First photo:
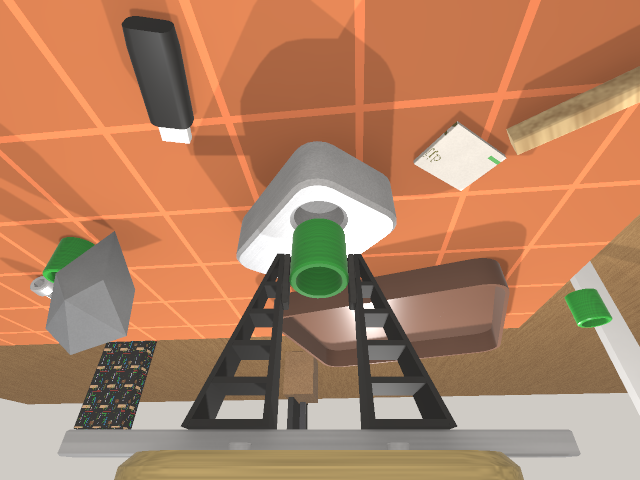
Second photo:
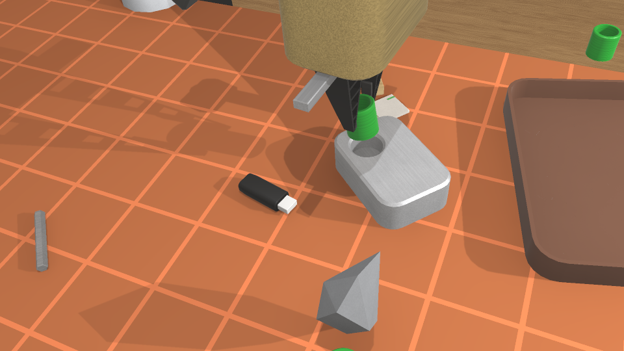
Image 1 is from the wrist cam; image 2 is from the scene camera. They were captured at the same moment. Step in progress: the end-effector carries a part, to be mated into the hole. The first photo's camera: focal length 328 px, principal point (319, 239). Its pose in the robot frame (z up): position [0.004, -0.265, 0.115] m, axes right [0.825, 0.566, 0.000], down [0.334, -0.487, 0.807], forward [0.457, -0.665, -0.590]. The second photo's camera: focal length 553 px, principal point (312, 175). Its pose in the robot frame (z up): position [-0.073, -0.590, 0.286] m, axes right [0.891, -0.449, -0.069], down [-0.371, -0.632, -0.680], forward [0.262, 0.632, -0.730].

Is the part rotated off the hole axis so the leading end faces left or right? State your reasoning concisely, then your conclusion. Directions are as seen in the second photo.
Leading end at (362, 130)
10 mm back along its center line: (360, 118)
If it were straight, that would be at (362, 119)
The difference has a component of 2.2 px left
At about 1.54 px/mm, that's 2.2 / 1.54 = 1.4 mm
Its tail end leans asin(1.4 / 10) = 8° that way, so its leading end points right
=> right

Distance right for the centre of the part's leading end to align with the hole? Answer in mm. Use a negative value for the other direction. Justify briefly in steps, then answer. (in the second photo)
Leading end at (362, 130), hole at (366, 144)
Gap along the axis ≈ 11.4 mm
Pushed straight in, it lands at (363, 142)
Its miss has a component of 3.8 px left
Scale that way ≈ 1.48 px/mm
Offset = 3.8 / 1.48 = 2.6 mm
=> 2.6

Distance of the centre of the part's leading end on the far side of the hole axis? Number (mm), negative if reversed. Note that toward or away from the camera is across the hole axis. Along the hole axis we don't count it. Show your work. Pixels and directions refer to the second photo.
The second photo: leading end at (362, 130), hole at (366, 144)
The first photo: leading end at (318, 238), hole at (318, 220)
Let g be the gap along the axis, d the offset away from the second photo's camera, and s the offset to the right in the second photo
s ≈ -2.5 mm
In the second photo it looks 9.0 mm out along the axis: 0.72 g + 0.69 d = 9.0
In the first photo it looks 7.0 mm out along the axis: 0.77 g - 0.27 d + 0.57 s = 7.0
Solving: g = 11.4 mm, d = 1.2 mm
=> 1.2

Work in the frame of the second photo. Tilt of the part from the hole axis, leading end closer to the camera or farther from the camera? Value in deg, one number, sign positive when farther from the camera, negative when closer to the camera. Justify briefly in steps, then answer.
If it were straight, the part would be seen about 48° from end-on
It's seen about 52° from end-on
Its tail end leans 52 - 48 = 4° farther from the camera, so its leading end points closer to the camera
=> -4
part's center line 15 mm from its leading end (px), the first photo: (319, 266)
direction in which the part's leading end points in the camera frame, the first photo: [0.00, -0.70, 0.71]
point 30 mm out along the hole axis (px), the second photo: (366, 110)
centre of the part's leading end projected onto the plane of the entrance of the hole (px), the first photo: (318, 216)

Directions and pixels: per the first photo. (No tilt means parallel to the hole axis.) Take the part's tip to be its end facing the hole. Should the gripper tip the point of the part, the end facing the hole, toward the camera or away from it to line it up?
Toward the camera

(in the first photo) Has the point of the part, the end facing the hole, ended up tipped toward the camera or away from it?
Away from it
